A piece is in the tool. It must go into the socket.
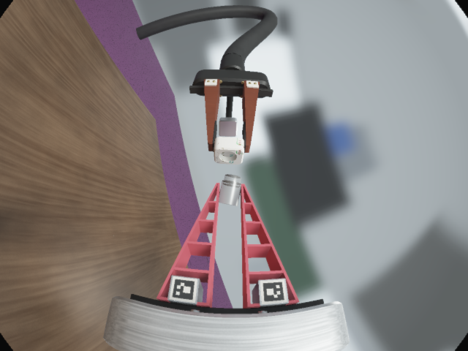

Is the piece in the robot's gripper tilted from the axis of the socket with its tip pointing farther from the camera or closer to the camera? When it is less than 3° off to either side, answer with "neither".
Closer
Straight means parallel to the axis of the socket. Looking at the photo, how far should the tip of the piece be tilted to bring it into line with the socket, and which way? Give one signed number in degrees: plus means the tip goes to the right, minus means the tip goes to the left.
-9°
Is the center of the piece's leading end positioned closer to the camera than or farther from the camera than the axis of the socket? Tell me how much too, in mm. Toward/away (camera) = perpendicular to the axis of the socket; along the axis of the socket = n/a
0.1 mm farther
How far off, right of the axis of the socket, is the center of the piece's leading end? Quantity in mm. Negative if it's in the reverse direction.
6.0
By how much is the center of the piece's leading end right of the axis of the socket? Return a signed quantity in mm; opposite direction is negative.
6.0
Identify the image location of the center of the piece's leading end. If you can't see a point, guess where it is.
(233, 176)
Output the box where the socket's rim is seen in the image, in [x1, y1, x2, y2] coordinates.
[219, 151, 236, 161]
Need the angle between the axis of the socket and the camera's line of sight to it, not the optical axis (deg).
54
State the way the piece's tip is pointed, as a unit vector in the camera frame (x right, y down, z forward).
[0.19, -0.96, 0.19]
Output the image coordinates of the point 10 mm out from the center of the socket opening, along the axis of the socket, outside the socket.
(227, 164)
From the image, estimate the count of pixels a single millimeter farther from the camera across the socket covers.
0.5
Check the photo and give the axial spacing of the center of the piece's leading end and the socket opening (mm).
23.8
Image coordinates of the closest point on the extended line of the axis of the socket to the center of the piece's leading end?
(227, 176)
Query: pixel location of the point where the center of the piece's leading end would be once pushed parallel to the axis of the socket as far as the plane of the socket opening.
(233, 157)
